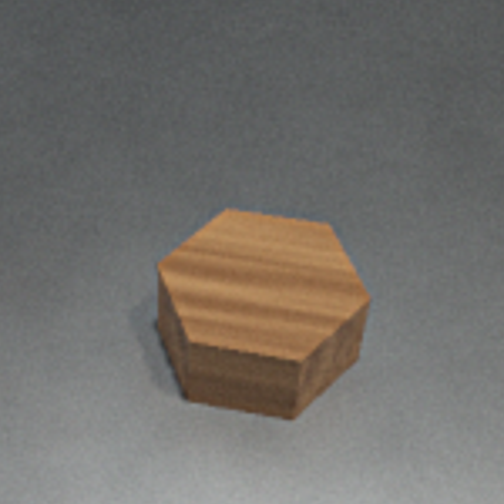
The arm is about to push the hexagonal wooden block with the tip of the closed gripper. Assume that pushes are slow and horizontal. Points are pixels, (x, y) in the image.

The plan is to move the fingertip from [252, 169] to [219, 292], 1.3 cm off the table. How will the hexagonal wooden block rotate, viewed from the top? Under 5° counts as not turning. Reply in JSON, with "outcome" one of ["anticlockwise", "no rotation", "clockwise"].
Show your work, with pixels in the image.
In the image, it goes mostly down.
The center of mass is at [259, 312].
The push's line passes left of the center of mass.
Pushing down, left of the center of mass, turns it counterclockwise.
Answer: {"outcome": "anticlockwise"}
